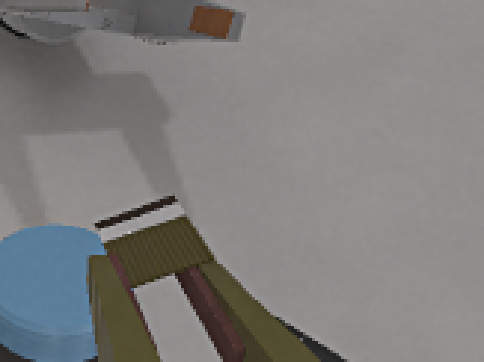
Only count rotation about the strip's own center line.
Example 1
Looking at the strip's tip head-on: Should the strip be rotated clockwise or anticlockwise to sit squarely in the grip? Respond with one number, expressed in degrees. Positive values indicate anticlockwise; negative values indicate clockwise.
21
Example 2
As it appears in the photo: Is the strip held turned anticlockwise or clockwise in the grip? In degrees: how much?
anticlockwise, 21°
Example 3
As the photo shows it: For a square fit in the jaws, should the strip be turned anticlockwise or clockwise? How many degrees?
clockwise, 21°
